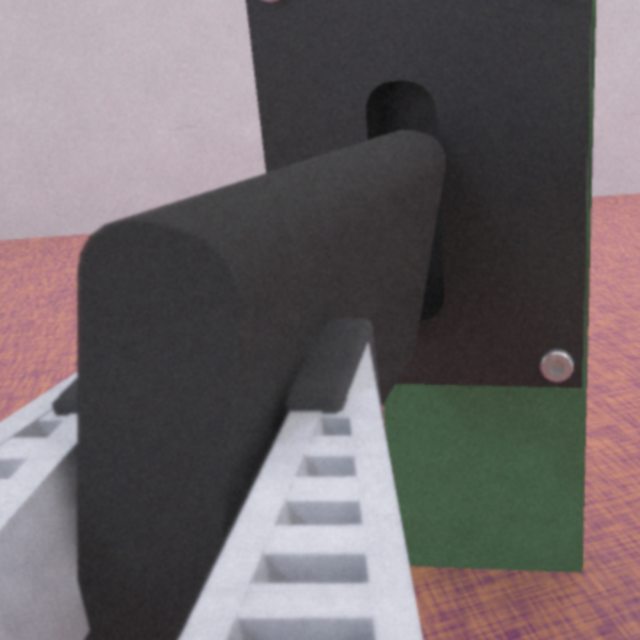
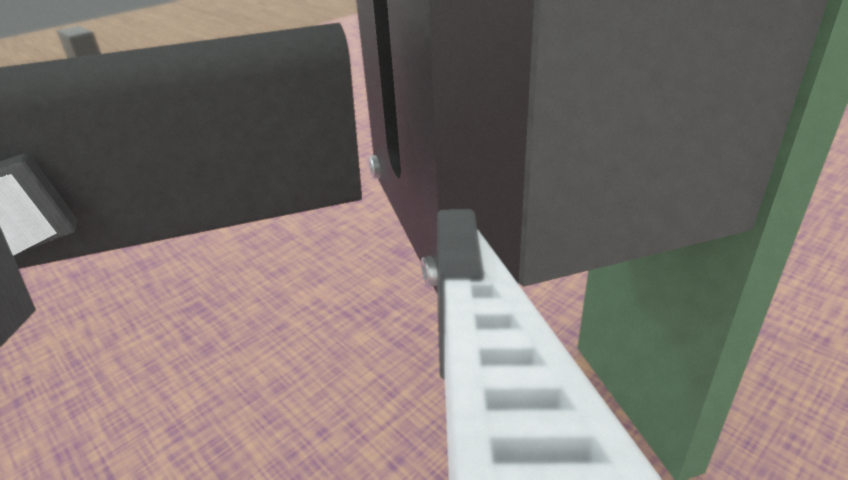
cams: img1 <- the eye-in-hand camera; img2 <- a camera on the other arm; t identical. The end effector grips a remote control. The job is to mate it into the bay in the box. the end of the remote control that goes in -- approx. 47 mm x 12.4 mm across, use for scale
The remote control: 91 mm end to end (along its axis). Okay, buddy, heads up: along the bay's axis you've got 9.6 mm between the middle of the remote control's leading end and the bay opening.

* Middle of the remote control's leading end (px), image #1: (398, 254)
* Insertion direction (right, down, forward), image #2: [0.95, -0.21, 0.21]
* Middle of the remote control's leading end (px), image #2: (351, 120)
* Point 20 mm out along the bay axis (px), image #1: (382, 225)

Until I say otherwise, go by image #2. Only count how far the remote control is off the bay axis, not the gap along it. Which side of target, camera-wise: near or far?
Far.
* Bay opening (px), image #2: (387, 83)

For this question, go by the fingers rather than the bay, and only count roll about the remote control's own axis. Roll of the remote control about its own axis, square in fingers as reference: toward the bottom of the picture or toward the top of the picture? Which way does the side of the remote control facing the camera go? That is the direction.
Down

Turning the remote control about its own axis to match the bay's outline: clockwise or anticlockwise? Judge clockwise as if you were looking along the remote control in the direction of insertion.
Anticlockwise
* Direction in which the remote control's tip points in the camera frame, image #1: [0.07, -0.34, 0.94]
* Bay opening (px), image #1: (406, 207)
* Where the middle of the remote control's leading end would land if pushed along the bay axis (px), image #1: (408, 243)
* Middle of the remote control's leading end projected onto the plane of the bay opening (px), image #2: (389, 113)
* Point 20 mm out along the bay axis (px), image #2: (302, 96)
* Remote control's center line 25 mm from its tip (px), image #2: (245, 138)
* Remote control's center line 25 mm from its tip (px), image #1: (364, 288)

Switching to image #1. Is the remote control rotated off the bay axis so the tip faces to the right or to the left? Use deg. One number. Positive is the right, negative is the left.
0

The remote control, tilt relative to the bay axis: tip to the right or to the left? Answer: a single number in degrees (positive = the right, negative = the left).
0
